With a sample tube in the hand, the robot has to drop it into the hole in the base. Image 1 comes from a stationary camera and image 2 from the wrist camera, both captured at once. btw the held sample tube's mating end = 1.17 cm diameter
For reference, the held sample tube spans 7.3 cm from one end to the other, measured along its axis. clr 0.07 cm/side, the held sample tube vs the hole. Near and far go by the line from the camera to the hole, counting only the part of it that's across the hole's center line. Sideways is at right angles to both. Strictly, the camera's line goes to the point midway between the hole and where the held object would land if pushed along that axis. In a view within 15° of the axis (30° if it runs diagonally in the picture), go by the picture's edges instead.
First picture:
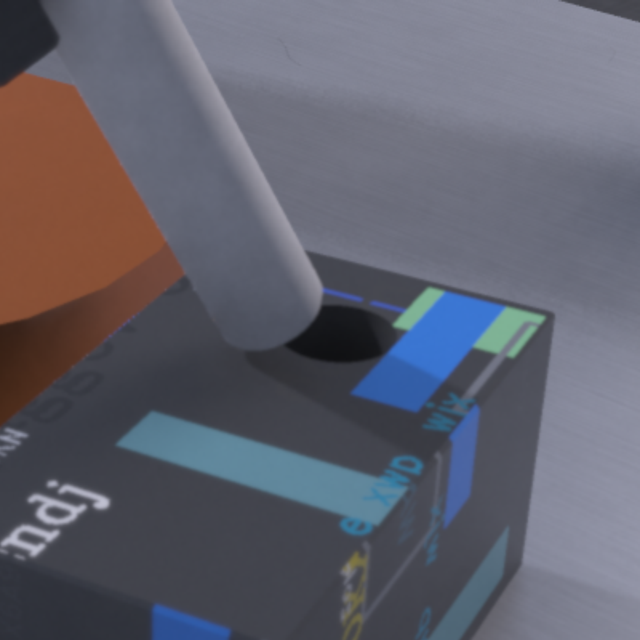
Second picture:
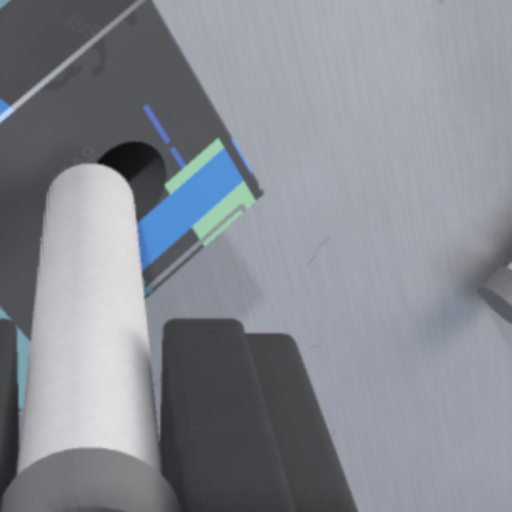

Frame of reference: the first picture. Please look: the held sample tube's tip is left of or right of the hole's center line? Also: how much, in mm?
6.7 mm left
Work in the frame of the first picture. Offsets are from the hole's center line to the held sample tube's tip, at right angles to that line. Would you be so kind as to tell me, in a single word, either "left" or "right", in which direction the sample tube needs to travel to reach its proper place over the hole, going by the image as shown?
right
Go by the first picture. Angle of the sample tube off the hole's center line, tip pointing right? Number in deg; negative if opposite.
25
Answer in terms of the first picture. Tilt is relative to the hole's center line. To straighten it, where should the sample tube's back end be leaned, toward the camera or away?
It should be leaned away from the camera.
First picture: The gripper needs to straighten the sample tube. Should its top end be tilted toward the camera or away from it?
away
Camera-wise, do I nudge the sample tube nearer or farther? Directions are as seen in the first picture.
farther
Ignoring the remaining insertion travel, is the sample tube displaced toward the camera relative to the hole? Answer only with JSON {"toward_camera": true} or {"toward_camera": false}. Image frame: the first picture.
{"toward_camera": true}
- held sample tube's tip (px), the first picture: (274, 315)
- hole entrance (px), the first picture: (337, 333)
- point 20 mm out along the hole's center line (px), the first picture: (348, 160)
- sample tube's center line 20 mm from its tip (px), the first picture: (192, 169)
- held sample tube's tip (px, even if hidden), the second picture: (89, 202)
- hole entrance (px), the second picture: (126, 185)
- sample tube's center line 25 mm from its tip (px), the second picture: (89, 285)
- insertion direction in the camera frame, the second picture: [-0.46, -0.37, 0.81]
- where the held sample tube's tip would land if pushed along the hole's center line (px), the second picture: (76, 191)
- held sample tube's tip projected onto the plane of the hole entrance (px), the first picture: (273, 346)
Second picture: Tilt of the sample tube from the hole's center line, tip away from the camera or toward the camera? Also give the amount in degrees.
23° away
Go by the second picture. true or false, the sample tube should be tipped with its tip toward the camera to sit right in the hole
true
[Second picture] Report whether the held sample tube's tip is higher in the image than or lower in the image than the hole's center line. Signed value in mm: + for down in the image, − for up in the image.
5.0
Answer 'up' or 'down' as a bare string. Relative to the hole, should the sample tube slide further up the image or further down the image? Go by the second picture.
up
